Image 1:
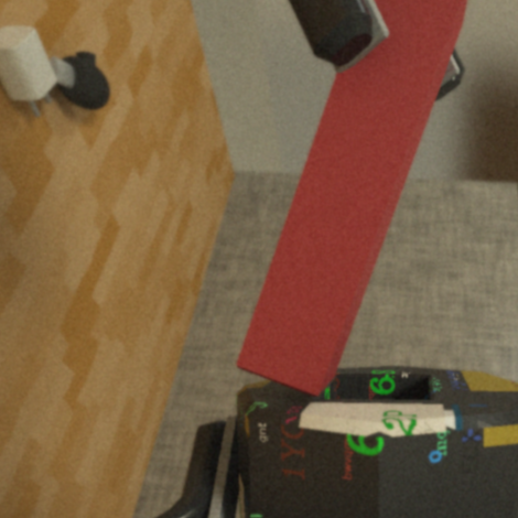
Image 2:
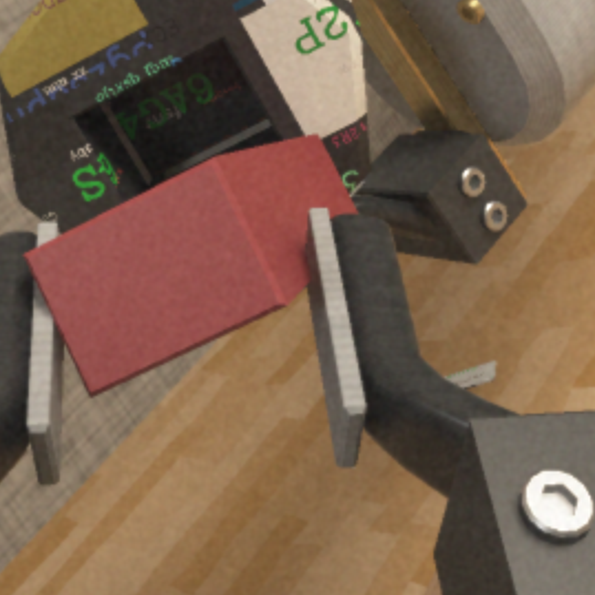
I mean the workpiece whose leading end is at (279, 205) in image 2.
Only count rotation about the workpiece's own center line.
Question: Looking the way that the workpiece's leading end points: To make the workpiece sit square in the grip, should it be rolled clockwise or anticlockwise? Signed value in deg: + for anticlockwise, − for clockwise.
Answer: -24

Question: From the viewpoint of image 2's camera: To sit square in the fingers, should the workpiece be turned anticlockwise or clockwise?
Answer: Clockwise

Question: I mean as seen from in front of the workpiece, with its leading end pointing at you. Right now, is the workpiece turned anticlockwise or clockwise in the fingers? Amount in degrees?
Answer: Clockwise, 24 degrees

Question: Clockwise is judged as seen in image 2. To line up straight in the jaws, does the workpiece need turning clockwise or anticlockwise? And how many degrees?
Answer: Clockwise, 24 degrees
